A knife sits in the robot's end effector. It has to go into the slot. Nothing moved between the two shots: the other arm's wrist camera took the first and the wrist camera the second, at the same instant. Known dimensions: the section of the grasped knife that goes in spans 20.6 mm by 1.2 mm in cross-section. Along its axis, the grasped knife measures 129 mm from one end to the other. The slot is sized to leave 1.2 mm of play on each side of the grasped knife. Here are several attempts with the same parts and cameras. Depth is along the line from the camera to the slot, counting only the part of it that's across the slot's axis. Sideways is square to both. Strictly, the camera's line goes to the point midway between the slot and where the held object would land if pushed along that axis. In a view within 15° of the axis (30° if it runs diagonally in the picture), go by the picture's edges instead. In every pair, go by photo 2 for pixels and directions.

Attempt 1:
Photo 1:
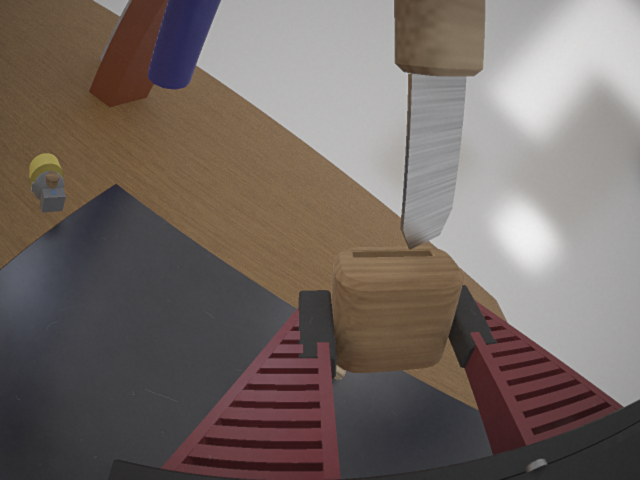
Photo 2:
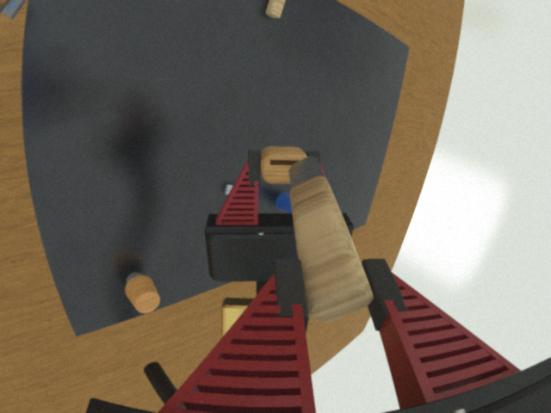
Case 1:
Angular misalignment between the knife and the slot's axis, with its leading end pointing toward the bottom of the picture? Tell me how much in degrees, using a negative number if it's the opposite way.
-7
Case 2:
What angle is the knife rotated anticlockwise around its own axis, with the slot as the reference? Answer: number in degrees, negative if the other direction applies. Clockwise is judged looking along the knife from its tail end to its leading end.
29
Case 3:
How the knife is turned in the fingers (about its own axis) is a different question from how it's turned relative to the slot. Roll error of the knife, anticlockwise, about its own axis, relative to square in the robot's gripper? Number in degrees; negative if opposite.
29

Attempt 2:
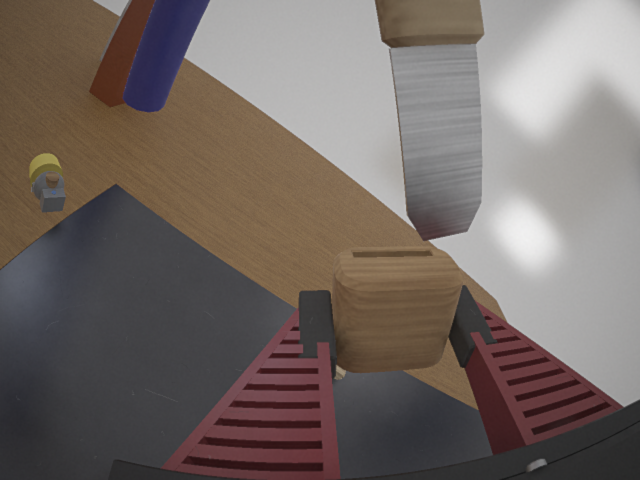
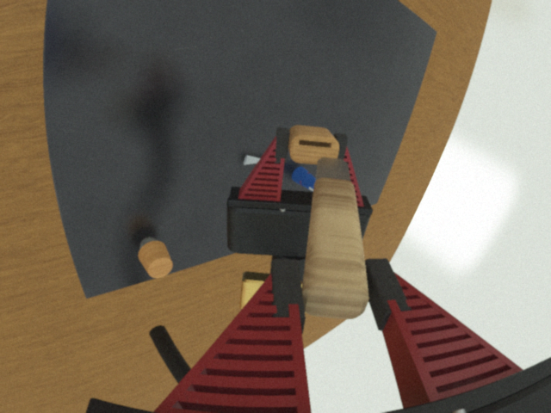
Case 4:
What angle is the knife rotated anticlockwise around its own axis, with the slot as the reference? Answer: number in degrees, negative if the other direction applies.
3
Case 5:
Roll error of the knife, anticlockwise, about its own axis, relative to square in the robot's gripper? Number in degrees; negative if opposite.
0
